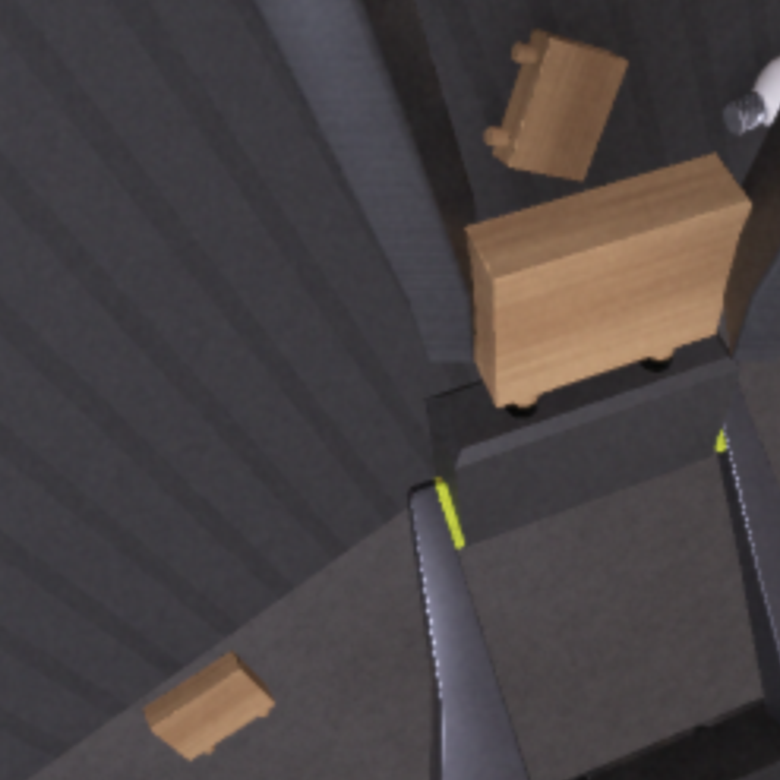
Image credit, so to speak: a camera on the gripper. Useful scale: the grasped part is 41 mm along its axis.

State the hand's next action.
It's lined up and straight, so slide it straight in.

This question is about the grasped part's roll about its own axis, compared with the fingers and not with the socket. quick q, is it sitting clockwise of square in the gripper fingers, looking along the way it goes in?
no
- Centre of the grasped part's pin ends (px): (591, 371)
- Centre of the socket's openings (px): (589, 381)
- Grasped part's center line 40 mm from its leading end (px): (609, 216)
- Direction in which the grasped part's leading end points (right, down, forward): [-0.01, 0.52, 0.86]
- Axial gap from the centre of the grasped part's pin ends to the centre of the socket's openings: 3.2 mm
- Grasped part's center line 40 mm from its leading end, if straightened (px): (608, 216)
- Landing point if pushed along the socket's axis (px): (590, 381)
